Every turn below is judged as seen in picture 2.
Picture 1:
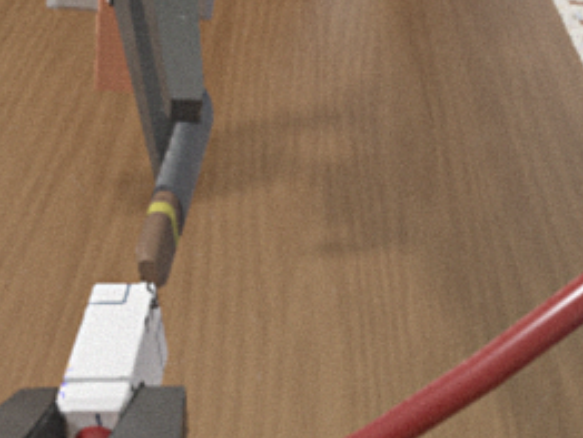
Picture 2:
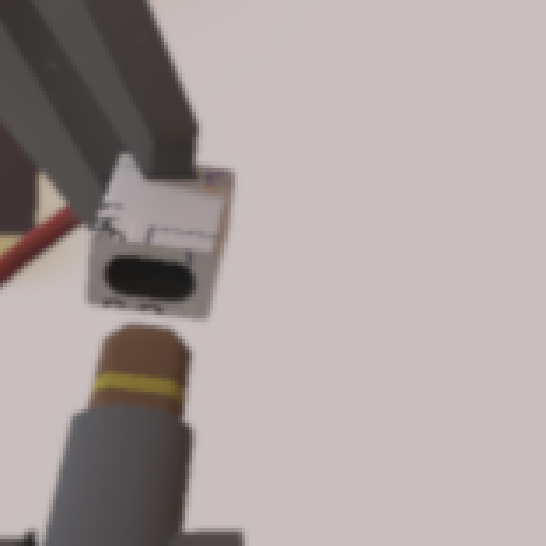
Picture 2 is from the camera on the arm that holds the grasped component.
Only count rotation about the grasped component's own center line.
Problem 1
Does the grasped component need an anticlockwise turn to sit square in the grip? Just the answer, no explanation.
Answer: Yes
